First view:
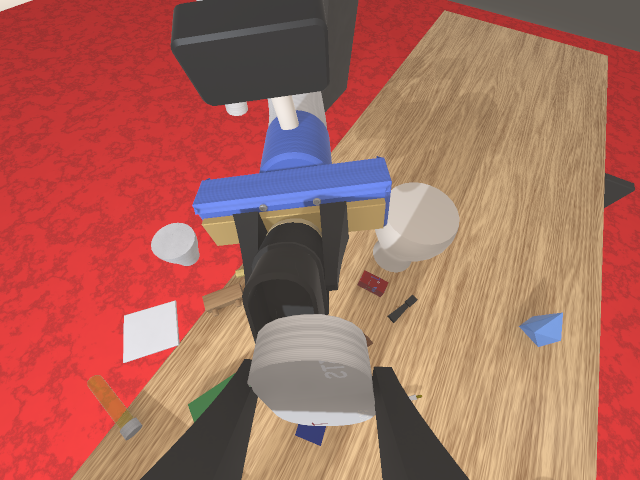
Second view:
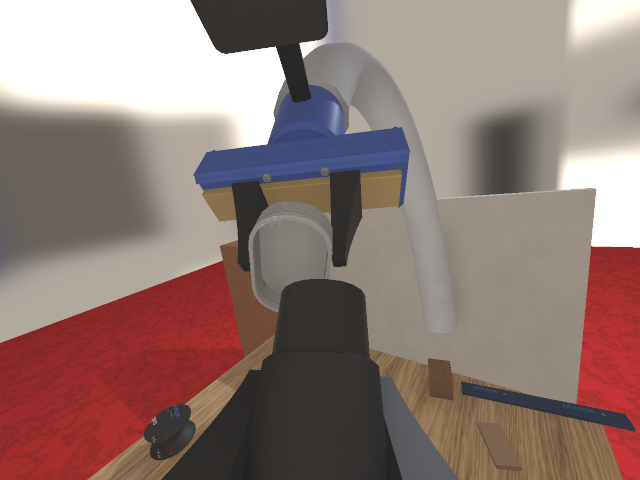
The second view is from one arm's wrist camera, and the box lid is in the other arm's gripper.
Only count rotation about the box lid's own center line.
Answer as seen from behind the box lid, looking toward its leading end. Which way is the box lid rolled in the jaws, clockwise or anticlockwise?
anticlockwise

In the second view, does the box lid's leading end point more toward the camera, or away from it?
toward

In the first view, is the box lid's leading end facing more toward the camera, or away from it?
away

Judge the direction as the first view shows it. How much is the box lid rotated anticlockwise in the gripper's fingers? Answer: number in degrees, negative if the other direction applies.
12.9

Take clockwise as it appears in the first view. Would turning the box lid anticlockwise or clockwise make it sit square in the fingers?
clockwise
